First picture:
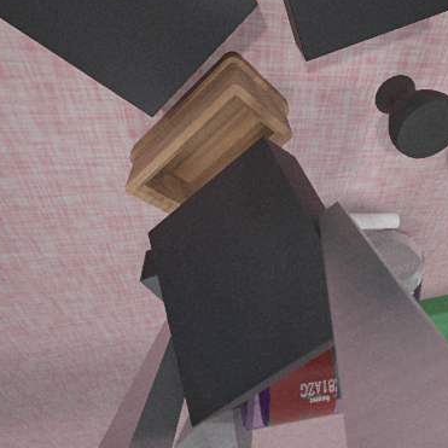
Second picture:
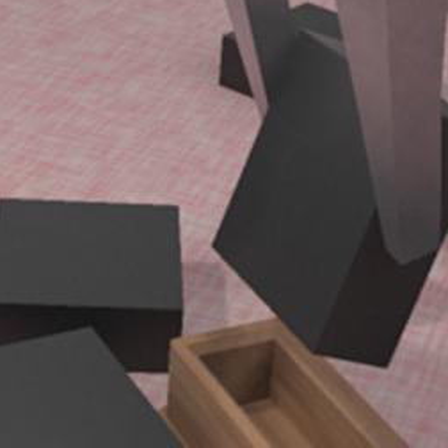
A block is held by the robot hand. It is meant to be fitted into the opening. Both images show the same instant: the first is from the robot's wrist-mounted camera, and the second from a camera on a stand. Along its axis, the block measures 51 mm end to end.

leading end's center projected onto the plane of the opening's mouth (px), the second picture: (286, 385)

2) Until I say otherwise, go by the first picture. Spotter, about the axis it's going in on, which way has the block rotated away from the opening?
Clockwise

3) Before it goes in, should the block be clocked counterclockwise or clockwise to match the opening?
counterclockwise
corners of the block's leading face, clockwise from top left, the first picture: (147, 232), (262, 134), (294, 156), (191, 238)

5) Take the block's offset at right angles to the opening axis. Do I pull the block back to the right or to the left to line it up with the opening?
left

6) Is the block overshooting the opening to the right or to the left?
right
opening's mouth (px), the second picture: (291, 400)
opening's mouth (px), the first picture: (208, 162)
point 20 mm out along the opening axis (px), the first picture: (207, 201)

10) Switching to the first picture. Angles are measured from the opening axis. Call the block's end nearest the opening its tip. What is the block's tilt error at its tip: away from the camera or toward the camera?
The tip is off by 13° toward the camera.

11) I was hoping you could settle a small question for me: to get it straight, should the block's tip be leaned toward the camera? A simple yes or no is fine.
No
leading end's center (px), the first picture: (223, 193)

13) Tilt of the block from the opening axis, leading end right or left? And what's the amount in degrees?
17 degrees left

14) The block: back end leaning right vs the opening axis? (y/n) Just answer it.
yes
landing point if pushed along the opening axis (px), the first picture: (222, 156)
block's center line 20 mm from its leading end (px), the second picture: (331, 217)
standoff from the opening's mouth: 19.3 mm
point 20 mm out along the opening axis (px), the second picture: (299, 316)

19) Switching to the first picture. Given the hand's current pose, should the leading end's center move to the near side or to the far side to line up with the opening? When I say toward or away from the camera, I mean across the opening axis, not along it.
far side
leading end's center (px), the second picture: (294, 305)
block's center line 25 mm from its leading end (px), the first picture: (251, 264)
